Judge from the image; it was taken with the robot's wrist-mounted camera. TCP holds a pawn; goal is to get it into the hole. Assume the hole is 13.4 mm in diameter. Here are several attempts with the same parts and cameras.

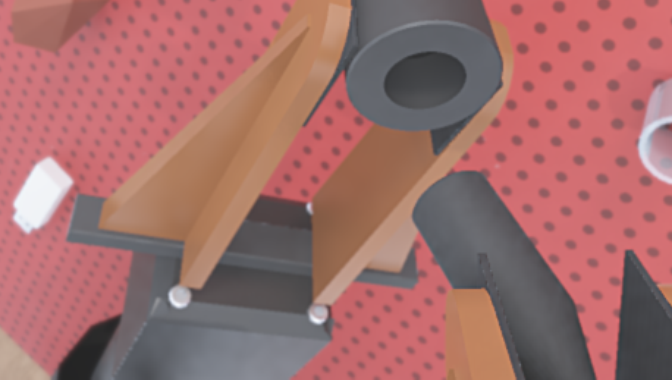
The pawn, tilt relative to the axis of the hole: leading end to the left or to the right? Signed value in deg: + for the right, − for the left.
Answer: -19
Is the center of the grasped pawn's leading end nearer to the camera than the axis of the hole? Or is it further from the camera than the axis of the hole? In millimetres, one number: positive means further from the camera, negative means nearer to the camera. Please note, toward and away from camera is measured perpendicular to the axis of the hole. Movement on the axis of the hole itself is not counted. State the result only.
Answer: 1.9
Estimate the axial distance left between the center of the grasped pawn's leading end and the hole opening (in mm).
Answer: 20.6

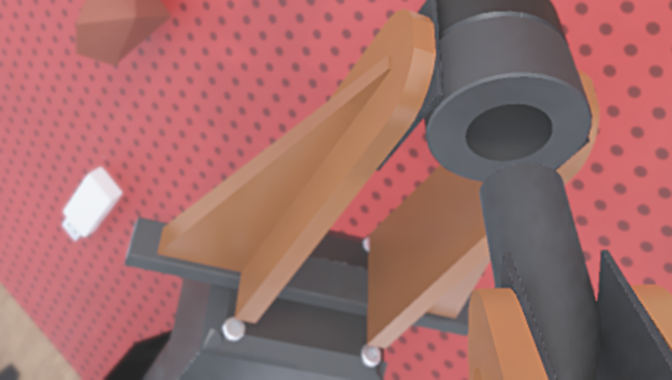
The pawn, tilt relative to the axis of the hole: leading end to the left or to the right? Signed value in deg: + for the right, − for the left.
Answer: 0
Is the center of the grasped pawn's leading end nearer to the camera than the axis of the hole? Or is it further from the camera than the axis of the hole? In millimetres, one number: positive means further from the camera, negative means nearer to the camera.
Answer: 0.0
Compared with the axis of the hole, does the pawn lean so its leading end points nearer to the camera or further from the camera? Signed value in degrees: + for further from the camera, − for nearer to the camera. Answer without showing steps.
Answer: 0
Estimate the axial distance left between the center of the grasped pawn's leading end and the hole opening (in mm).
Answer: 10.1

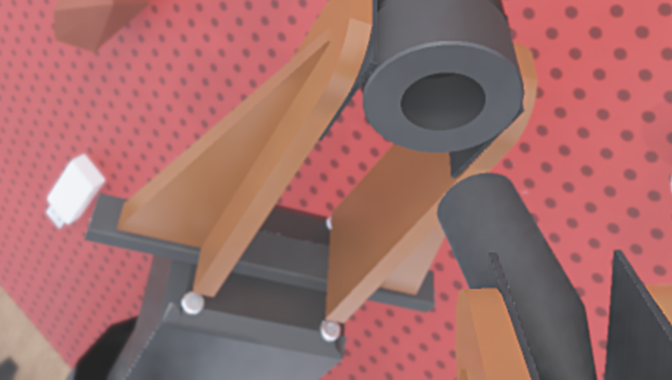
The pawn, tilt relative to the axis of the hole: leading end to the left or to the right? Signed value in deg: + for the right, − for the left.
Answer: -15
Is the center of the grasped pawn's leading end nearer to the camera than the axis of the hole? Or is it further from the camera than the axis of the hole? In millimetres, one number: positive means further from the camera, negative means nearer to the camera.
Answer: 4.4
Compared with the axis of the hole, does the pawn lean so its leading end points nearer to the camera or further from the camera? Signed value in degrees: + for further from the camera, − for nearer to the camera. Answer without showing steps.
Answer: 3
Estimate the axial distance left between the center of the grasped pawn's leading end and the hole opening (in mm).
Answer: 15.7

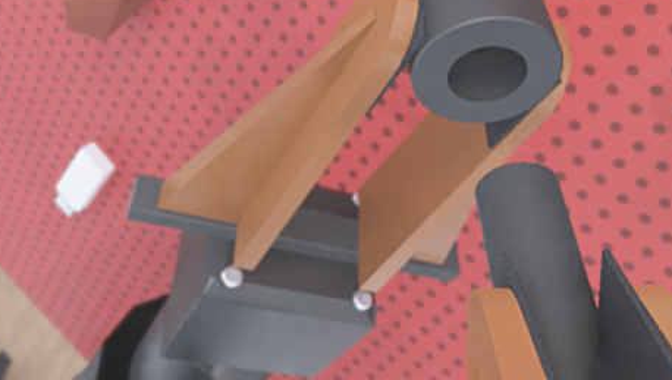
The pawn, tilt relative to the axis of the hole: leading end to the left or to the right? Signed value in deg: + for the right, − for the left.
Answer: 0
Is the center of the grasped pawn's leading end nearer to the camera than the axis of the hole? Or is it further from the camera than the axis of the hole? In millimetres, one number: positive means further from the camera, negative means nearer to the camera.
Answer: -0.5
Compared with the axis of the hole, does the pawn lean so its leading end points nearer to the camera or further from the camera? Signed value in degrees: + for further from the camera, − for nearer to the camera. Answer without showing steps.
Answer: 0
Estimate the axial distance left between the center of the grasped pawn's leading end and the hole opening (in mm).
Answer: 22.4

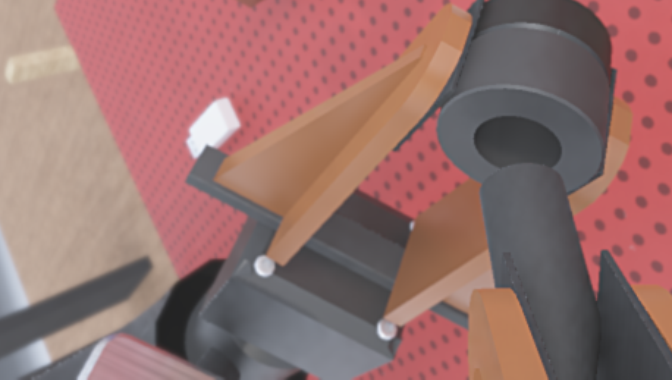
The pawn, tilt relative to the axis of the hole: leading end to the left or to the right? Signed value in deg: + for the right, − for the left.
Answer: -18
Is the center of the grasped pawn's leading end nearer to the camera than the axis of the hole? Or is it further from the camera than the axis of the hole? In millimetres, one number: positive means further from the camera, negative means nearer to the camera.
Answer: -1.1
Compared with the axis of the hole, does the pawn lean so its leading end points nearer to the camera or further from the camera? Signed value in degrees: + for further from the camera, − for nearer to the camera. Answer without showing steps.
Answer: 1
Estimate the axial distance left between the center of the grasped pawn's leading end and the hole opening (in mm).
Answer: 8.2

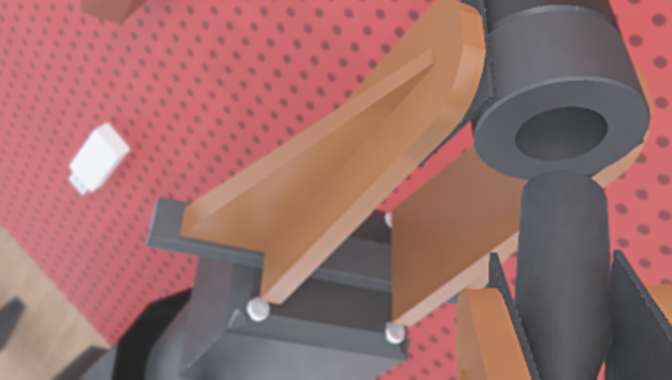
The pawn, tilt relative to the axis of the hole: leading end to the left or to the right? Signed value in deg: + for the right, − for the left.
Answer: 10
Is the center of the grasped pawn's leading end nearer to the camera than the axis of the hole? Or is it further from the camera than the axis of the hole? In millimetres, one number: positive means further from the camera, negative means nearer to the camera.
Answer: 5.0
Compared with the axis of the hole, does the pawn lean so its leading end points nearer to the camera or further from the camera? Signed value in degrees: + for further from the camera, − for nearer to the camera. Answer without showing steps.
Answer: 14
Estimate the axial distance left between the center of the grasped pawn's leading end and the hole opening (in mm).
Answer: 7.2
